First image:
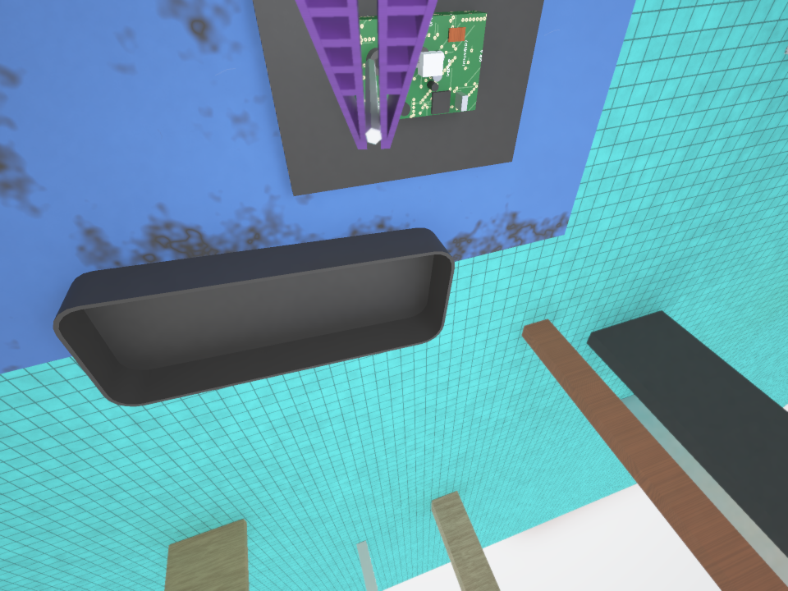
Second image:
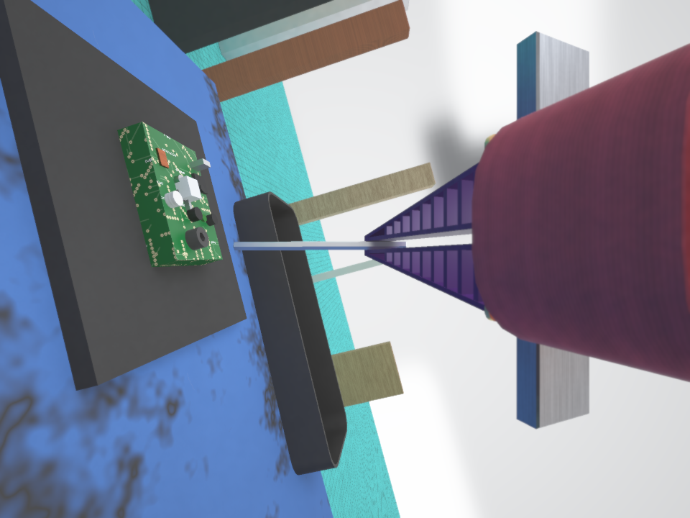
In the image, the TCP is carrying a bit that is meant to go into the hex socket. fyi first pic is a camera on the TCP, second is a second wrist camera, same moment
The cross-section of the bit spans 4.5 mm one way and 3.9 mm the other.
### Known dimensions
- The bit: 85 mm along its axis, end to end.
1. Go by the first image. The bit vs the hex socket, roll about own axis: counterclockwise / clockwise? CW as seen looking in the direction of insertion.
counterclockwise

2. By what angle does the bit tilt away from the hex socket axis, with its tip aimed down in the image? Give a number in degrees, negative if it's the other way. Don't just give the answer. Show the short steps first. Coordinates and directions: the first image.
Tip at [370, 64]
50 mm back along its center line: [371, 98]
If it were straight, that would be at [410, 93]
The difference has a component of 3.3 px down in the image
At about 3.27 px/mm, that's 3.3 / 3.27 = 1.0 mm
Its back end leans asin(1.0 / 50) = 1° that way, so its tip points up in the image
So: -1

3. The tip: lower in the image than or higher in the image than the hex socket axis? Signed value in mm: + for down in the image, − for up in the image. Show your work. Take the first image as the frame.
Tip at [370, 64], hex socket at [380, 63]
Gap along the axis ≈ 16.6 mm
Pushed straight in, it lands at [360, 57]
Its miss has a component of 7.1 px up in the image
Scale that way ≈ 2.48 px/mm
Offset = 7.1 / 2.48 = 2.9 mm
So: -2.9

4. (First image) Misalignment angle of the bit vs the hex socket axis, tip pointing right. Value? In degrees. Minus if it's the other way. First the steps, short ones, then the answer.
Tip at [370, 64]
50 mm back along its center line: [371, 98]
If it were straight, that would be at [410, 93]
The difference has a component of 36.9 px left
At about 2.84 px/mm, that's 36.9 / 2.84 = 13.0 mm
Its back end leans asin(13.0 / 50) = 15° that way, so its tip points right
So: 15
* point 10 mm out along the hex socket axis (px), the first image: [386, 67]
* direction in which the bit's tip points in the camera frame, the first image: [-0.06, -0.68, 0.73]
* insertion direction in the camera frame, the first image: [-0.31, -0.63, 0.71]
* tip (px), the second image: [234, 246]
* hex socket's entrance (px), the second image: [203, 236]
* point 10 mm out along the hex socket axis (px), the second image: [220, 231]
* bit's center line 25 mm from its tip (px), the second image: [283, 245]
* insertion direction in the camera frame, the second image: [-0.96, 0.26, 0.11]
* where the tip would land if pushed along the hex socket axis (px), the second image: [204, 254]

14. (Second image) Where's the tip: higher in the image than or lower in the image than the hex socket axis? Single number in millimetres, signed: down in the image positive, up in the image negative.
8.8

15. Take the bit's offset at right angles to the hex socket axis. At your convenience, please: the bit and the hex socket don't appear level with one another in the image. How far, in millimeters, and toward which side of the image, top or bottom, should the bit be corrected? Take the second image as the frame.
Toward the top, 8.8 mm

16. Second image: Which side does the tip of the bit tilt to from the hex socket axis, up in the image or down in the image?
up

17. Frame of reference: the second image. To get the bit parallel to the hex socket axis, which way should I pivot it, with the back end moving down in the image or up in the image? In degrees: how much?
15° up
